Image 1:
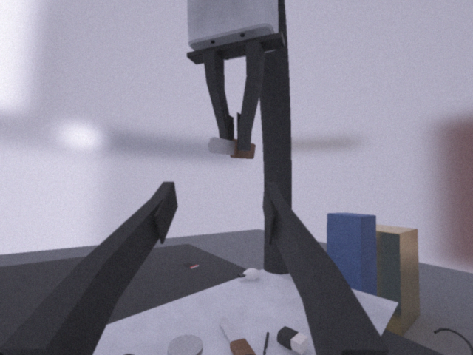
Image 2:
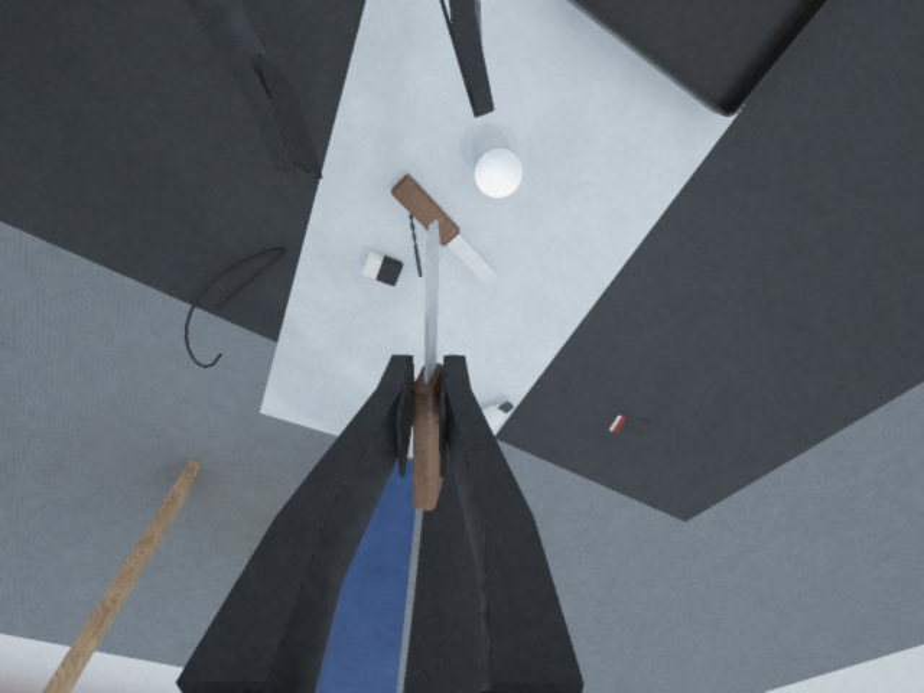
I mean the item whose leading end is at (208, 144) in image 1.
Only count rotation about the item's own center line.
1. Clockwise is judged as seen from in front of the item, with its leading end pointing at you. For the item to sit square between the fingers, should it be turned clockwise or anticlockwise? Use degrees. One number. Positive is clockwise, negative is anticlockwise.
-9

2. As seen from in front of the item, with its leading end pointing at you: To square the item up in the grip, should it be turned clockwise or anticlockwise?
anticlockwise
